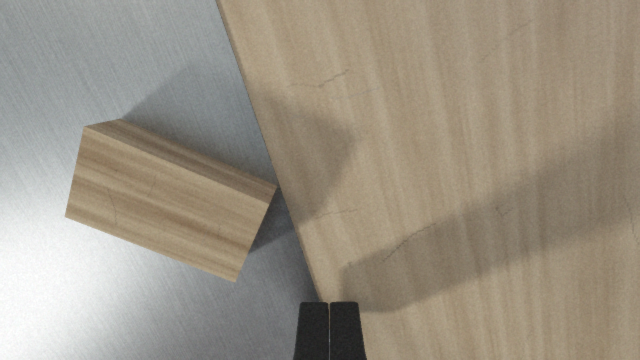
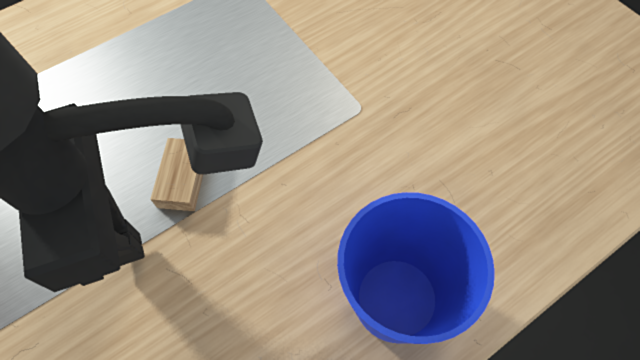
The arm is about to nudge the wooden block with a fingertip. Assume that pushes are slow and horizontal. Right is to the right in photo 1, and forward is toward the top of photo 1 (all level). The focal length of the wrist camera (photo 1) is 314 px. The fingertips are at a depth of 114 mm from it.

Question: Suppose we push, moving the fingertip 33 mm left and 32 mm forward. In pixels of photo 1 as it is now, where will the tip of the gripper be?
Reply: (231, 245)

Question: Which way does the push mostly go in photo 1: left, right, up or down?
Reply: left

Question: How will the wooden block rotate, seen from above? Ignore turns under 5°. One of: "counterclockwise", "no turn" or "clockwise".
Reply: no turn

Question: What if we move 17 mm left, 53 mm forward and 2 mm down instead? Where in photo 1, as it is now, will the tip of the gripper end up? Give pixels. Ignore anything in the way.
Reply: (276, 183)

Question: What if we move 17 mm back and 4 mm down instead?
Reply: (328, 351)
